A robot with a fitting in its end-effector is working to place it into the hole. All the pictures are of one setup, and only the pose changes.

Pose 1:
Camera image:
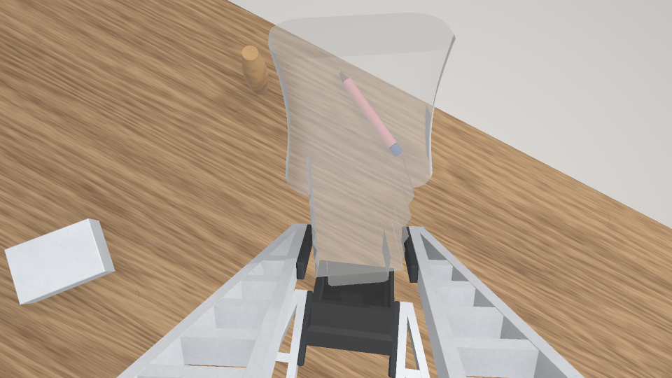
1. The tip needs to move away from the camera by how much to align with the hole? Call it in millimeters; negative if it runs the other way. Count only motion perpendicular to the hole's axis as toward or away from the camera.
-3.0

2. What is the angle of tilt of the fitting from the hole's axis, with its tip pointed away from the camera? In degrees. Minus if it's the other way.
8.9

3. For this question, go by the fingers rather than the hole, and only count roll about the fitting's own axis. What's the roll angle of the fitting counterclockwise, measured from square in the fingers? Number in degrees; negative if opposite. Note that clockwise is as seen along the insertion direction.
7.6
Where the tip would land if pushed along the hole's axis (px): (355, 278)
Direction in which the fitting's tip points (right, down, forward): [0.02, 0.74, 0.67]

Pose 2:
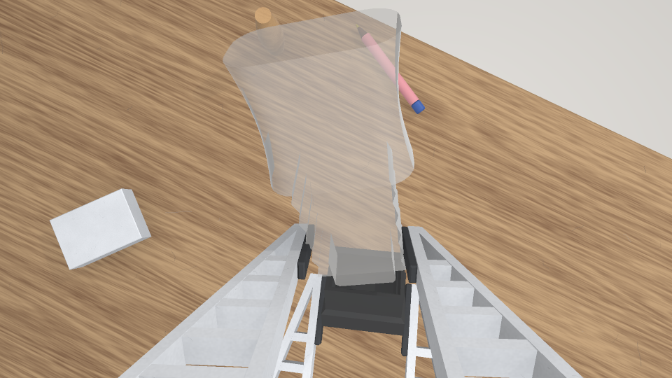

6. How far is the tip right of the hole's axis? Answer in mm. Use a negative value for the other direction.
-0.1

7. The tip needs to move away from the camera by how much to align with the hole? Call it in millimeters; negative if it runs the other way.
3.4

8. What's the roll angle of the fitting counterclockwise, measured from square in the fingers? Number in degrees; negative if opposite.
0.0
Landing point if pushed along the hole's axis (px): (365, 278)
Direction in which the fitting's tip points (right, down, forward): [0.19, 0.74, 0.64]

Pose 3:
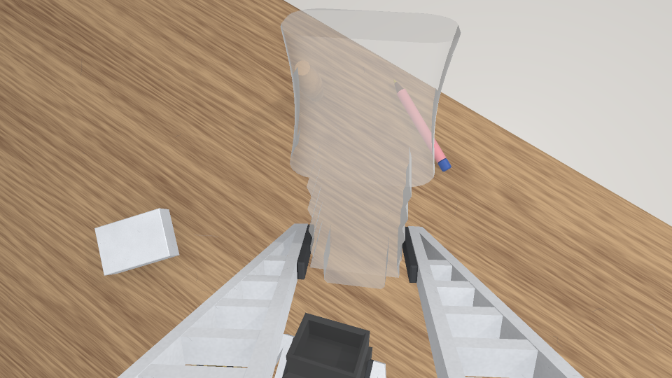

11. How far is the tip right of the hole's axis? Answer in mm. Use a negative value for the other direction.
9.9

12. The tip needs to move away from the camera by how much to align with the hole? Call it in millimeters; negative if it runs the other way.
-6.2

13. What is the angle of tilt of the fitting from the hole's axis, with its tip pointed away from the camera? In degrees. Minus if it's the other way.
-0.9

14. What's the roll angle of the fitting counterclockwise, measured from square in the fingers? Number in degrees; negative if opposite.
-5.1
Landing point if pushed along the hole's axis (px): (353, 329)
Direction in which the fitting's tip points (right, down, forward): [-0.01, 0.79, 0.61]

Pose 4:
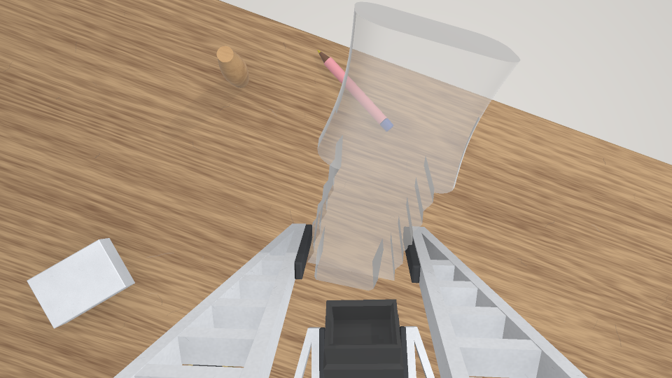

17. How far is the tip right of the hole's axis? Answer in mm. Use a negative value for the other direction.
-5.8

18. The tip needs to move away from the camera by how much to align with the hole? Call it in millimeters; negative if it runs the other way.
-5.1

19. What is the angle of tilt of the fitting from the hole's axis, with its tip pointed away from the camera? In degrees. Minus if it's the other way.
-5.6

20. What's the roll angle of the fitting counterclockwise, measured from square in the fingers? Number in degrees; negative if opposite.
0.8
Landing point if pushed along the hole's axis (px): (346, 312)
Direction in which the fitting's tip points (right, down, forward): [-0.25, 0.79, 0.57]

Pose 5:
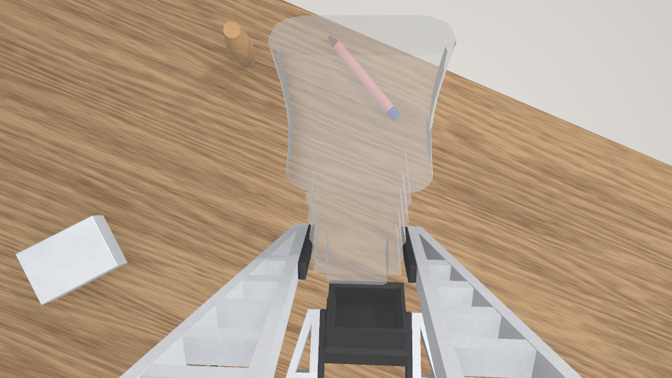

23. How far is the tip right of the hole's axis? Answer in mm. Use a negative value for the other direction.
-4.0

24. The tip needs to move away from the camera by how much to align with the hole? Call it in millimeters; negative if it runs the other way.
-7.2

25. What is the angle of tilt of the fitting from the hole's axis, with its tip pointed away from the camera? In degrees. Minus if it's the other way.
0.0

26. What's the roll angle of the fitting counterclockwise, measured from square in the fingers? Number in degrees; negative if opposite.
0.0
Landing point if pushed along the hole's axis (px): (356, 288)
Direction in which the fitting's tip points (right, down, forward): [0.02, 0.74, 0.67]
